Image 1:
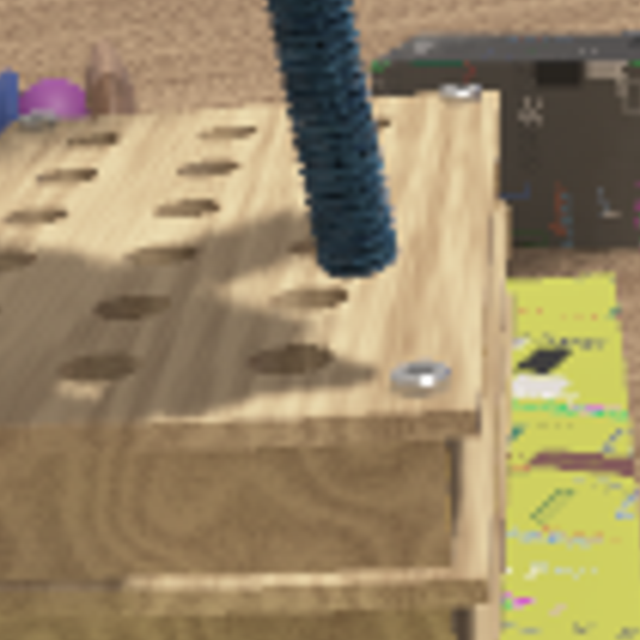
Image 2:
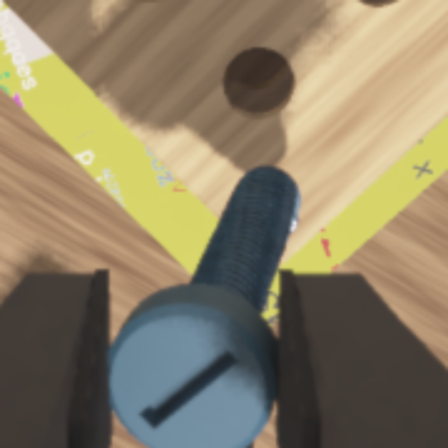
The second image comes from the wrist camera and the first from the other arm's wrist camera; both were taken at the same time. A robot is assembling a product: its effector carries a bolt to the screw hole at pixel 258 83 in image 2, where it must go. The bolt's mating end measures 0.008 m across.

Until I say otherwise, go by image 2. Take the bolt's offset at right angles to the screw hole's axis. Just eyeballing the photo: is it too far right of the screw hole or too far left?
It's too far right.

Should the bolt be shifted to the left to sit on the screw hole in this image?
Yes

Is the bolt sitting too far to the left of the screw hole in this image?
No

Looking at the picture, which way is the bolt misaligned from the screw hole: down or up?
Down

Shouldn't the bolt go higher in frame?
Yes

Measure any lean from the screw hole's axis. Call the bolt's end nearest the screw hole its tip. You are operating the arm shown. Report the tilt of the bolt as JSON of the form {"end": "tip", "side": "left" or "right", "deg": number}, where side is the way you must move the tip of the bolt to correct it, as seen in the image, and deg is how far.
{"end": "tip", "side": "left", "deg": 10}

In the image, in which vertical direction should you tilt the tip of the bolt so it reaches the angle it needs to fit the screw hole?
Down
